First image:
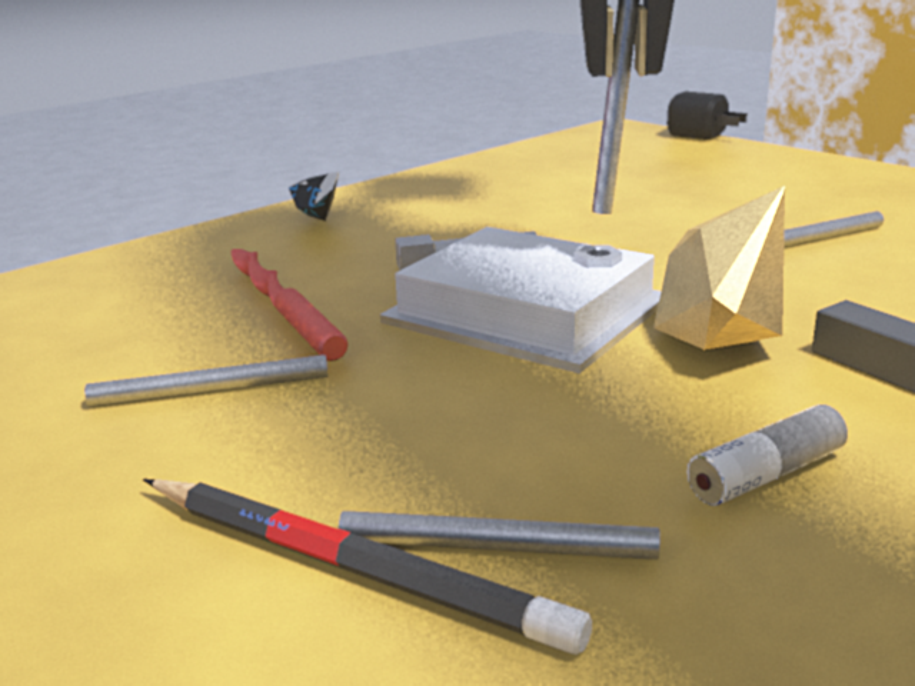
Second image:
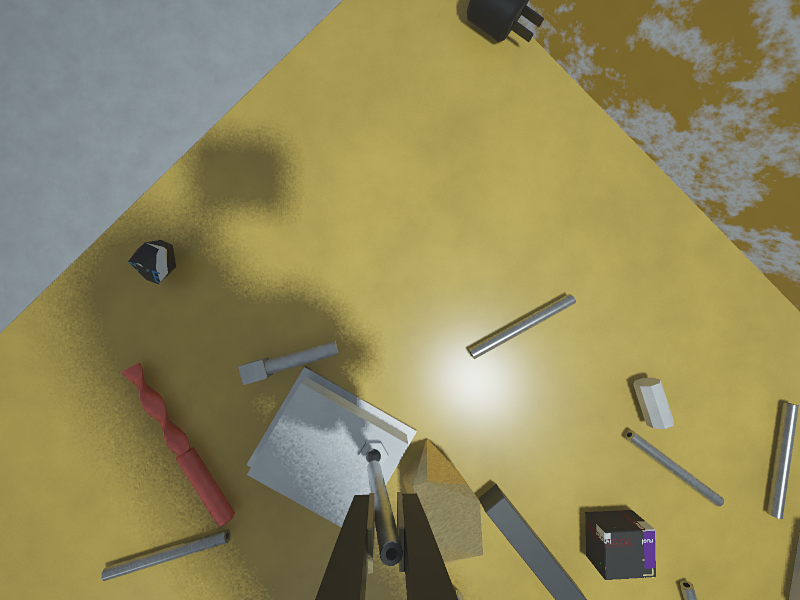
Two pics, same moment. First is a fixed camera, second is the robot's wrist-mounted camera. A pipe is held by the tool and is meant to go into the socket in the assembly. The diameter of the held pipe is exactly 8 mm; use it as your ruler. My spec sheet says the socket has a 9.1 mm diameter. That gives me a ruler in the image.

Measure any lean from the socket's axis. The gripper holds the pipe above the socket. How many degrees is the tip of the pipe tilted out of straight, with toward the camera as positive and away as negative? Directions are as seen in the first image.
+7°

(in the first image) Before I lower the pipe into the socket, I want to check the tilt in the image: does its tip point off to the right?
No
